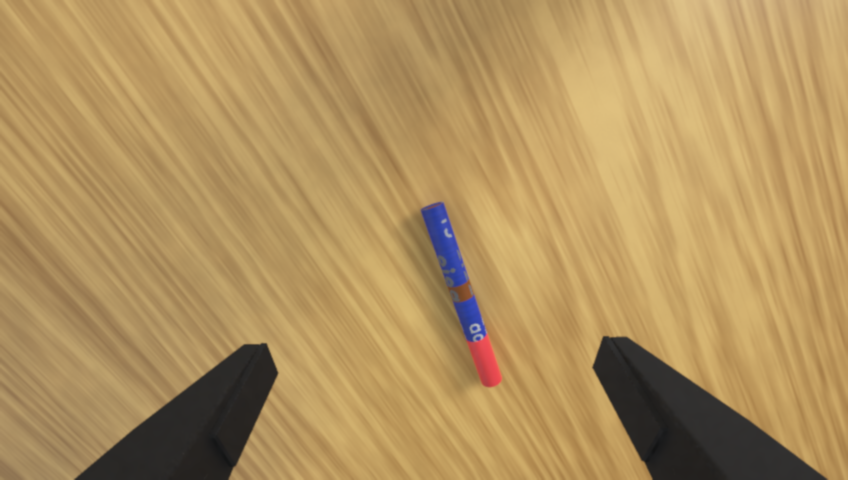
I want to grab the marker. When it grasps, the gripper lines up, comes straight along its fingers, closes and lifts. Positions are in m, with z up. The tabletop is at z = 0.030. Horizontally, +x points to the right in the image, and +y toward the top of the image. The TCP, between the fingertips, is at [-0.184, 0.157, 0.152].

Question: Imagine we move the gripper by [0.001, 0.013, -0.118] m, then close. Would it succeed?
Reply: Yes

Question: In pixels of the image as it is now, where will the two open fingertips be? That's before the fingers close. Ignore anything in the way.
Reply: [353, 233] and [512, 229]

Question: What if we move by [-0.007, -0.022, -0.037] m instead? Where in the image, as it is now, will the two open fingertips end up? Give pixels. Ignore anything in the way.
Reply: [301, 348] and [534, 344]

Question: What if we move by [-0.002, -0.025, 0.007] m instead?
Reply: [265, 434] and [590, 429]

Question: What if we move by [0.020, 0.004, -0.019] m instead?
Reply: [345, 318] and [626, 312]

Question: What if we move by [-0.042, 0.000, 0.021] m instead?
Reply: [88, 403] and [479, 396]
